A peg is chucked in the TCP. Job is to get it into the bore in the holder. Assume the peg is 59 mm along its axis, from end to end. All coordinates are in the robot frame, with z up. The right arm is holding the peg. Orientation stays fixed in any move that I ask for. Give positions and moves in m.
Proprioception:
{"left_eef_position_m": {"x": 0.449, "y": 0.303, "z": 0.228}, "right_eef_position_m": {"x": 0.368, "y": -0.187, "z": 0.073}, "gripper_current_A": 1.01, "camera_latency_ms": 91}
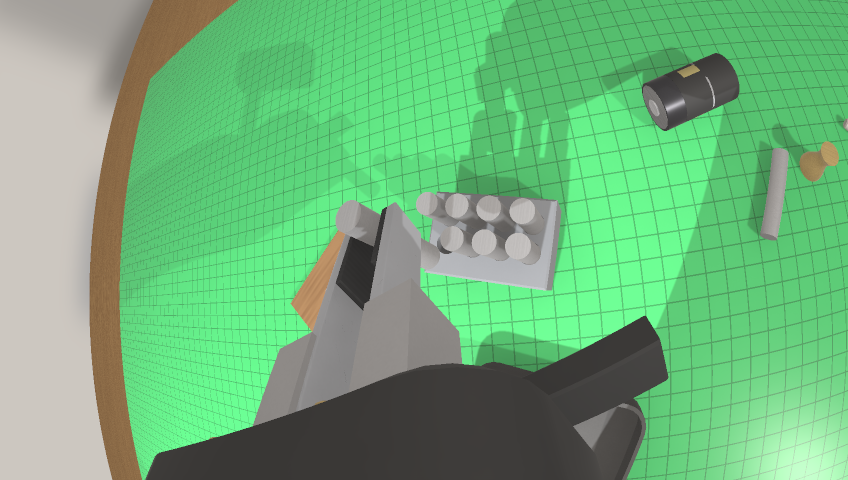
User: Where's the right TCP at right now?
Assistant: {"x": 0.368, "y": -0.187, "z": 0.073}
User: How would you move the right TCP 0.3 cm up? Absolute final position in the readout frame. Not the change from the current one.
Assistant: {"x": 0.368, "y": -0.187, "z": 0.076}
